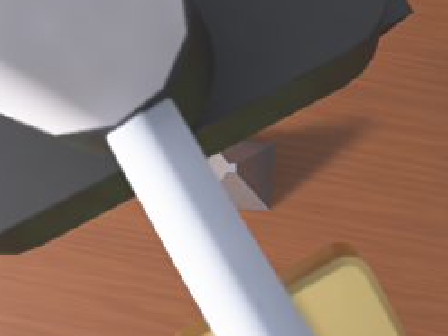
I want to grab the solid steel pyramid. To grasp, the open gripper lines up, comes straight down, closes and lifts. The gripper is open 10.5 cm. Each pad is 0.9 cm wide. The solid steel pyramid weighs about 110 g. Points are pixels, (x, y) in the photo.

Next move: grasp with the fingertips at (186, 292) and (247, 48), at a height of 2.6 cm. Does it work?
Yes
